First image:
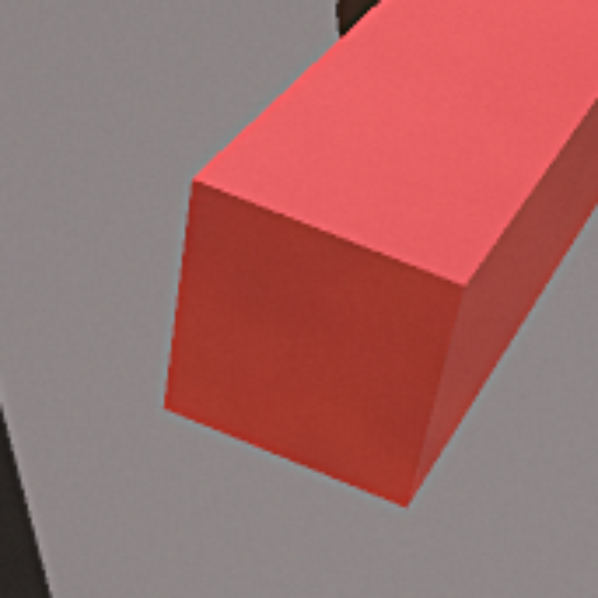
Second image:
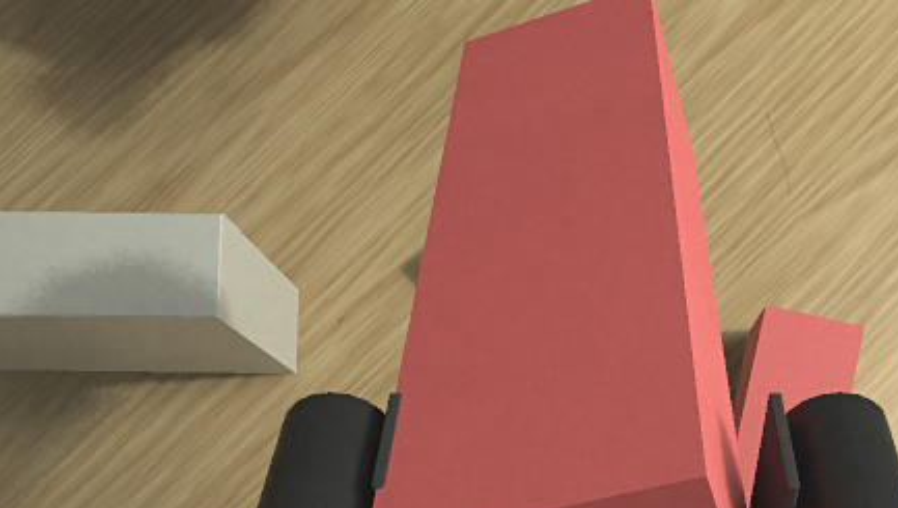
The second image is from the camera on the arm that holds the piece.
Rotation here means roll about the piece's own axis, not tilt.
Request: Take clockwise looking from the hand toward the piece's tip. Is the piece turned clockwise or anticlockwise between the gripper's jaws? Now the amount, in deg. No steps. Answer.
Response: 18 deg anticlockwise
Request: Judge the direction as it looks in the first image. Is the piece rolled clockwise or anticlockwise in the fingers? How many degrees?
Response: 18 deg clockwise
